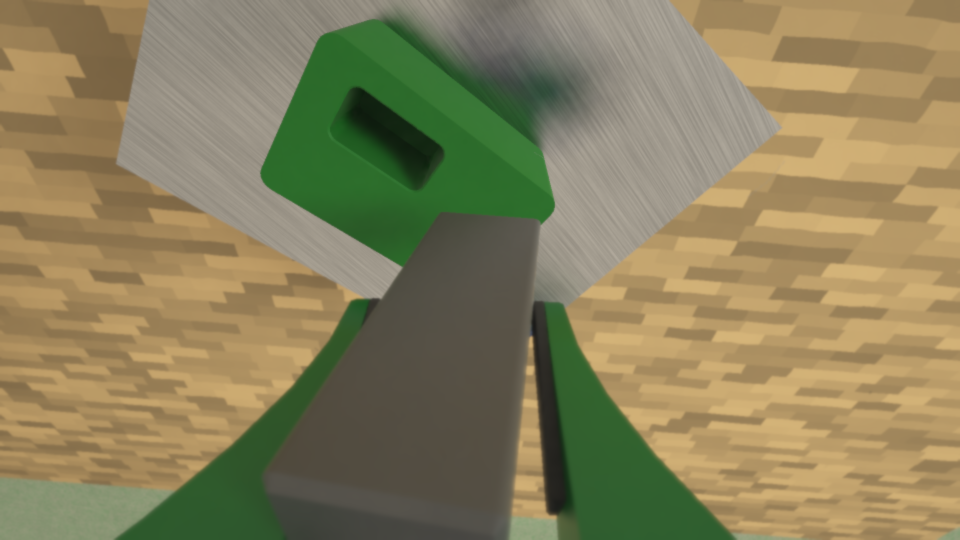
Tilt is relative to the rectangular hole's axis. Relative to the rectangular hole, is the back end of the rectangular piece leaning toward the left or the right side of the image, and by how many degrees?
Toward the left side, 8.8 degrees
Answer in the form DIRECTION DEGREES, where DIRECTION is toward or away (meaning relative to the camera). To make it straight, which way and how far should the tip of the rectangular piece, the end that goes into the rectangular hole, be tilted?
toward 2.8
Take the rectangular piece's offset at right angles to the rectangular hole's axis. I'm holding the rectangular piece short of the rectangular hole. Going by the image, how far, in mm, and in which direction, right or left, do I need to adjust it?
24.7 mm, left
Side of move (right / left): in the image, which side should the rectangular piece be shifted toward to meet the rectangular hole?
Left
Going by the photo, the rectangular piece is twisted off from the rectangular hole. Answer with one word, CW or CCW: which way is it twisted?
CCW
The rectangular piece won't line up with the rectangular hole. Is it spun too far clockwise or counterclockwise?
It's spun 36.9° too far counterclockwise.
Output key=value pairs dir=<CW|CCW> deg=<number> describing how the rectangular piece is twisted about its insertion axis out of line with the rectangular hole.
dir=CCW deg=36.9
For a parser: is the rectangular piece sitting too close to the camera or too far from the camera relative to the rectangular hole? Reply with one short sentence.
It is too far from the camera.
